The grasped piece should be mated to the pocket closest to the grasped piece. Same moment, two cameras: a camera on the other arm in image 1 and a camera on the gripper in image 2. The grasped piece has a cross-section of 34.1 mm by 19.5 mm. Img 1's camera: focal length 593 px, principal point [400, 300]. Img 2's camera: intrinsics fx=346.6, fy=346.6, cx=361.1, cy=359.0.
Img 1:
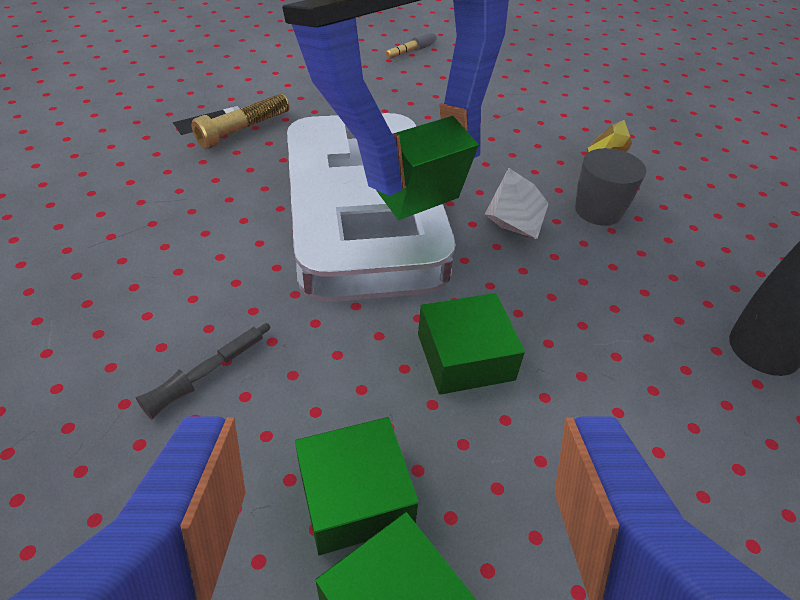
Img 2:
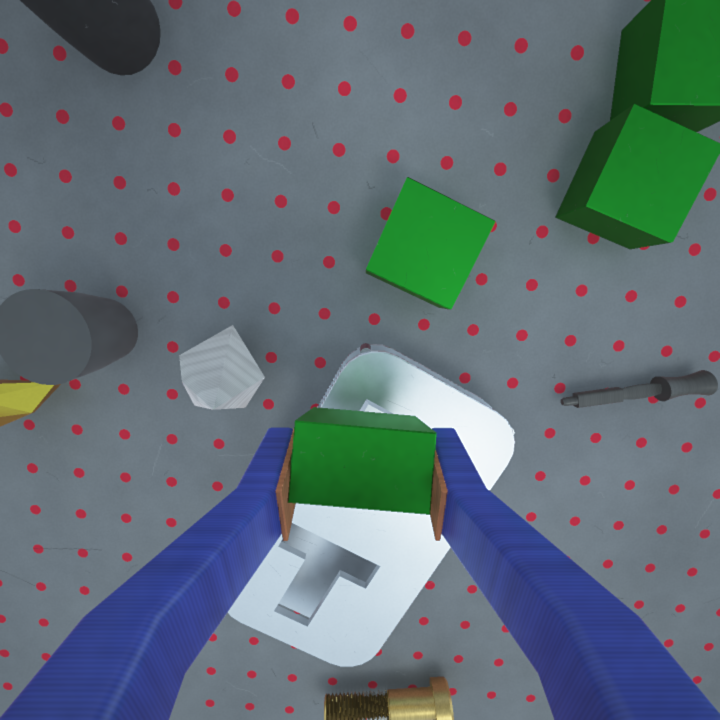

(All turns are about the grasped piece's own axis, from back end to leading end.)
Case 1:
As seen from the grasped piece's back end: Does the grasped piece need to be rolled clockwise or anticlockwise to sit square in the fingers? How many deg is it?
anticlockwise, 5°

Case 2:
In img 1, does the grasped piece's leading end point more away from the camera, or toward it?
away

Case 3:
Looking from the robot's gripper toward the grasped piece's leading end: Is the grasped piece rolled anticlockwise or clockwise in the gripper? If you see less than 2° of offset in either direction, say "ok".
clockwise
